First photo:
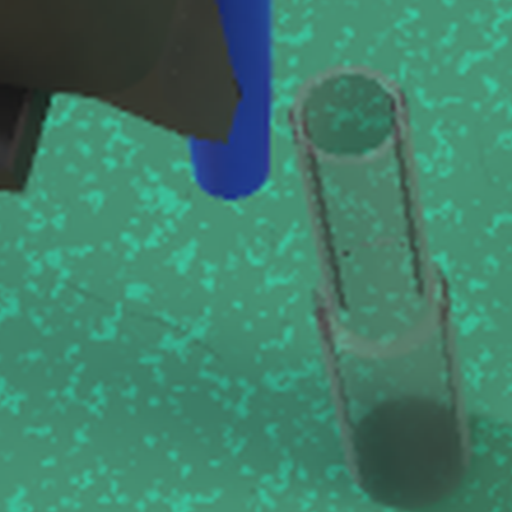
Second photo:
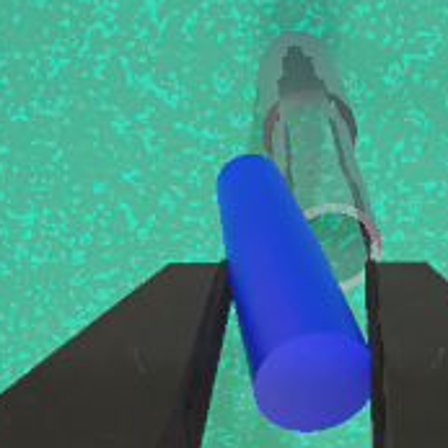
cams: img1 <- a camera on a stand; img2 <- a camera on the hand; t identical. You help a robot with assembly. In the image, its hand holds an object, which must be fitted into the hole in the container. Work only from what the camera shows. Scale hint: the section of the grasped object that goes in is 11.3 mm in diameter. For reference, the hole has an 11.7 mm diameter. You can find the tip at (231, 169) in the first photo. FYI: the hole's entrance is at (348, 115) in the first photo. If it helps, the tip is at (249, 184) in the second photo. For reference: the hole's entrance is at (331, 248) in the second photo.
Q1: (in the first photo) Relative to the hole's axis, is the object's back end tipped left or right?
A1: right
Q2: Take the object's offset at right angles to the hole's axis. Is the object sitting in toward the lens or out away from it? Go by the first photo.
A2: in
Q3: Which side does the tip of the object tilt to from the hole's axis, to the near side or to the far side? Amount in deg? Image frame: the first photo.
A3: near side, 6°
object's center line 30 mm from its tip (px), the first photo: (220, 10)
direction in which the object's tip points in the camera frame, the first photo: [-0.12, 0.55, 0.82]
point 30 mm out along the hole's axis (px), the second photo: (354, 367)
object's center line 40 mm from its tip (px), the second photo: (307, 357)
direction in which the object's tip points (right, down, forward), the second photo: [-0.23, -0.54, 0.81]
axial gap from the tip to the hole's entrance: 1.9 mm
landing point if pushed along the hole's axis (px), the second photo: (249, 178)
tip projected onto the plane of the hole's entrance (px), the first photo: (233, 177)
